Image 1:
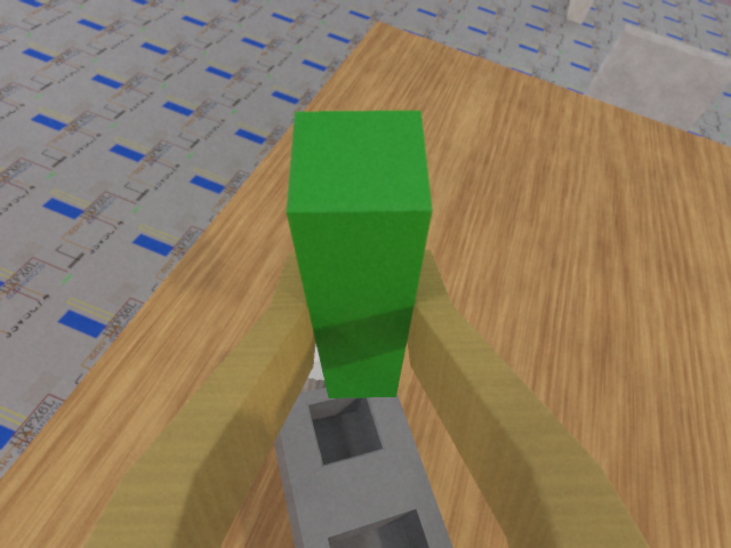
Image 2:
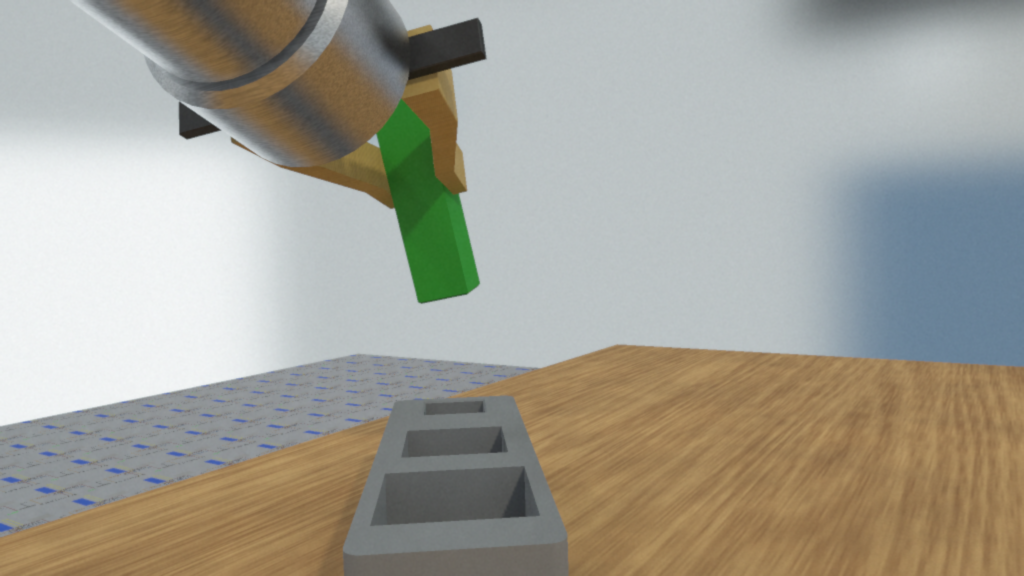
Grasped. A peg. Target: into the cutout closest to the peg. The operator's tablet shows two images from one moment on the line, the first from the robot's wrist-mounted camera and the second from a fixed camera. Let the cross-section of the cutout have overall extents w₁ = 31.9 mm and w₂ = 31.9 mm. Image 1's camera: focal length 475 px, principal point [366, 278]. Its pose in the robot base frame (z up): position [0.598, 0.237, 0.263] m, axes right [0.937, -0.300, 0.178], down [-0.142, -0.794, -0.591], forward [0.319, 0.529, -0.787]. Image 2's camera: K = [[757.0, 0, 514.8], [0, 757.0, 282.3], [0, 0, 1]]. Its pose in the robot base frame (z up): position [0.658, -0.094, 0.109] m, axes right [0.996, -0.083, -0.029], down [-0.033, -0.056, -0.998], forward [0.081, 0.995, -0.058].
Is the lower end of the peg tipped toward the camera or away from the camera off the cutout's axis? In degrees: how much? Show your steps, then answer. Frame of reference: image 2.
If it were straight, the peg would be seen about 86° from end-on
It's seen about 83° from end-on
Its upper end leans 86 - 83 = 3° toward the camera, so its lower end points away from the camera
Answer: Away, 3°
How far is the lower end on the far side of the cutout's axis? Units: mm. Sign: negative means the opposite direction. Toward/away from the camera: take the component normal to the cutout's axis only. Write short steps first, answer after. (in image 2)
Image 2: lower end at [450, 294], cutout at [454, 406]
Image 1: lower end at [361, 366], cutout at [345, 425]
Let g be the gap along the axis, d the offset away from image 2's camera, and s the offset to the right in image 2
s ≈ 0.0 mm
In image 2 it looks 59.7 mm out along the axis: 0.98 g + 0.22 d = 59.7
In image 1 it looks 25.1 mm out along the axis: 0.36 g + 0.73 d + 0.58 s = 25.1
Solving: g = 59.8 mm, d = 4.9 mm
Answer: 4.9
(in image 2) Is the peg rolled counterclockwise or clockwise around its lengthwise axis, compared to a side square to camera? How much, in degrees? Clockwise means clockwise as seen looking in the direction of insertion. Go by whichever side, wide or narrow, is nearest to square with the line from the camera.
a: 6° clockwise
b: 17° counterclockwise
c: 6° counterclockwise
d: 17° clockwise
d
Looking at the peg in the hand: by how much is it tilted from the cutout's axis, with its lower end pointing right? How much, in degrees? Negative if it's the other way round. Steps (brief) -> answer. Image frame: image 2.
Lower end at [450, 294]
50 mm back along its center line: [428, 204]
If it were straight, that would be at [447, 201]
The difference has a component of 18.8 px left
At about 1.88 px/mm, that's 18.8 / 1.88 = 10.0 mm
Its upper end leans asin(10.0 / 50) = 12° that way, so its lower end points right
Answer: 12
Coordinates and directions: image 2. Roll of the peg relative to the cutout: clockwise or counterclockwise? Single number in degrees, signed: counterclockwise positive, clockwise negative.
-16
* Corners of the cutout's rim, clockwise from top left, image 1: [308, 404], [364, 391], [383, 448], [323, 464]
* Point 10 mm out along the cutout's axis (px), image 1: [348, 419]
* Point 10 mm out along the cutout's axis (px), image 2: [453, 388]
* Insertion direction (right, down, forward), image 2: [0.03, 1.00, 0.06]
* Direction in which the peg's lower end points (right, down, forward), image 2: [0.22, 0.97, 0.13]
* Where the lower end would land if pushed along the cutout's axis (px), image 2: [454, 404]
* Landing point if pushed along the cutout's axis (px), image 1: [342, 416]
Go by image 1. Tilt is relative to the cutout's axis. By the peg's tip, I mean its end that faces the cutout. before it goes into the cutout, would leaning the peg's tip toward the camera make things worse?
no
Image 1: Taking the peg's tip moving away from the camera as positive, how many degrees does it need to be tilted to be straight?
-10°
